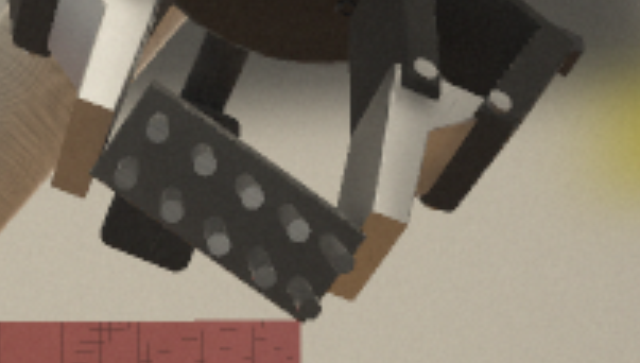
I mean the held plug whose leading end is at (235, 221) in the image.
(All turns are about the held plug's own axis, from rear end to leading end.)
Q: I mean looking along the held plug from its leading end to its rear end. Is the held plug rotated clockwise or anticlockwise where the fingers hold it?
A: Clockwise

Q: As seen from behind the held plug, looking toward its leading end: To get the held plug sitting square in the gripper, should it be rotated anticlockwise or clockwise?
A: Clockwise

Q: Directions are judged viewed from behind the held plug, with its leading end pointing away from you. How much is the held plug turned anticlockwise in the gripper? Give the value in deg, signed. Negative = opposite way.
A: 14
